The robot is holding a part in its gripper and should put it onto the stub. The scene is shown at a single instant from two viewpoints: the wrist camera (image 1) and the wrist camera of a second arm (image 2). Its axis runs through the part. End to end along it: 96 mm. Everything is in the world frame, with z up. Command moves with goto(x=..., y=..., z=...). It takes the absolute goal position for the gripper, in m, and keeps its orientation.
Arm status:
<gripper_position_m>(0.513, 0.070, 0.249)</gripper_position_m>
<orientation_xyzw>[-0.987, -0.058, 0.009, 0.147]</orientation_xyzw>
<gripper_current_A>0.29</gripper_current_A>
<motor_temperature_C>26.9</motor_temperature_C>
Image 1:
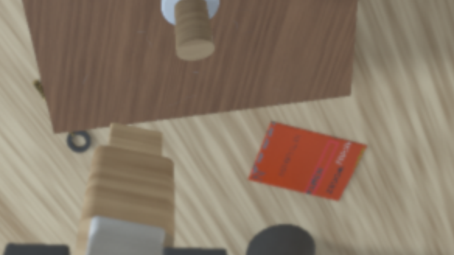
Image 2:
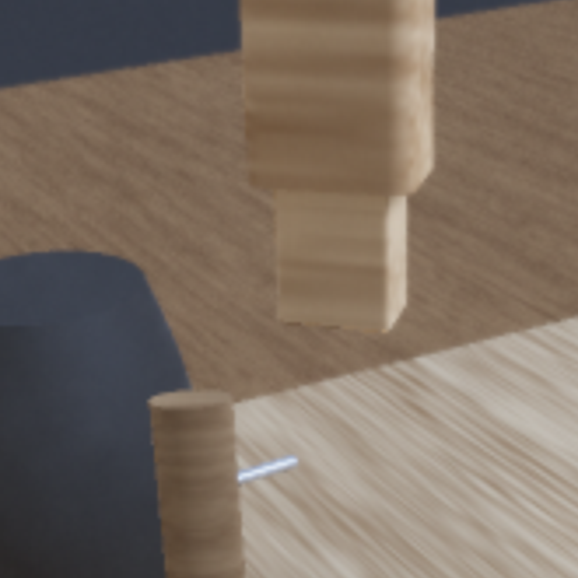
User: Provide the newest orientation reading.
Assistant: [-0.987, -0.058, 0.009, 0.147]
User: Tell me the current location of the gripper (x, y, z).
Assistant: (0.513, 0.070, 0.249)
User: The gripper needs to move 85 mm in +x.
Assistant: goto(x=0.598, y=0.070, z=0.249)
